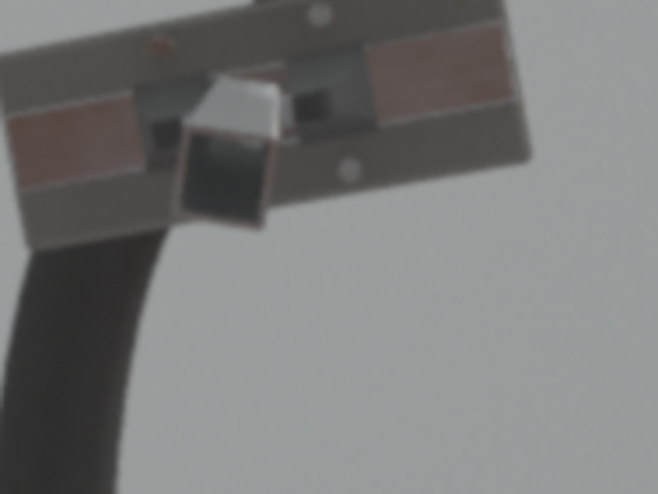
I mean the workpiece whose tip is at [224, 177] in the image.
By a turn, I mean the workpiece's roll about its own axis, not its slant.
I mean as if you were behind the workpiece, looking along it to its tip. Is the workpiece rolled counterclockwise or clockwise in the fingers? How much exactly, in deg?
19 degrees counterclockwise

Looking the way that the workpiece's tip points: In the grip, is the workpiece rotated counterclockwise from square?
yes

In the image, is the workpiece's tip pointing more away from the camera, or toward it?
toward

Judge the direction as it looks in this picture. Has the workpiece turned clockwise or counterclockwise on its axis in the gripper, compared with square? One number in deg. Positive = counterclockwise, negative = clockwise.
-19

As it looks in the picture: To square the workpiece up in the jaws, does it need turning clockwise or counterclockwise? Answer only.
counterclockwise
